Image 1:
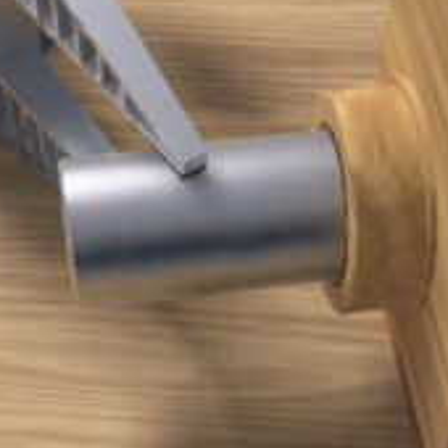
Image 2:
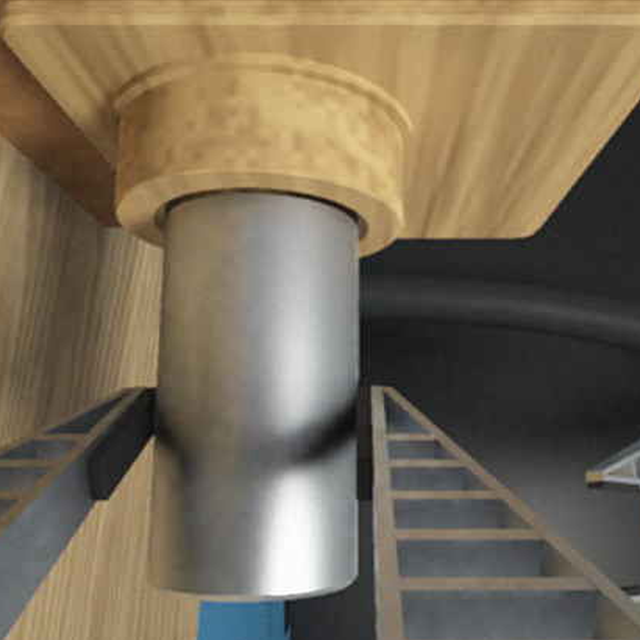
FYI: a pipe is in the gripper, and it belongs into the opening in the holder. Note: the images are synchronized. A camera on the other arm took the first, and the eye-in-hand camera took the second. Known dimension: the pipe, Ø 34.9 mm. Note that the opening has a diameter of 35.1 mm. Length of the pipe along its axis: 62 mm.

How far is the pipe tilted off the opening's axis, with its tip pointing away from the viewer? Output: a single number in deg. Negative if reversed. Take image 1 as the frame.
0
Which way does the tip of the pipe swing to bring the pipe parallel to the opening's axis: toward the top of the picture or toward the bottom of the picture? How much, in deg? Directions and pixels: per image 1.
0 degrees
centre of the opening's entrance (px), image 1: [329, 205]
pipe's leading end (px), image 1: [328, 206]
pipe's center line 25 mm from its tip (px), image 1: [224, 218]
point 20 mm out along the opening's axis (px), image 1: [245, 215]
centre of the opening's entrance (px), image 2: [263, 228]
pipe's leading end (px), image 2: [263, 229]
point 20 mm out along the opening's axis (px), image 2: [260, 335]
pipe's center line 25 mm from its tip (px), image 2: [259, 364]
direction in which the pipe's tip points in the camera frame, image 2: [0.00, -0.99, 0.16]
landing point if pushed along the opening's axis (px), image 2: [263, 228]
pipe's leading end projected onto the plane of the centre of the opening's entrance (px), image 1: [329, 206]
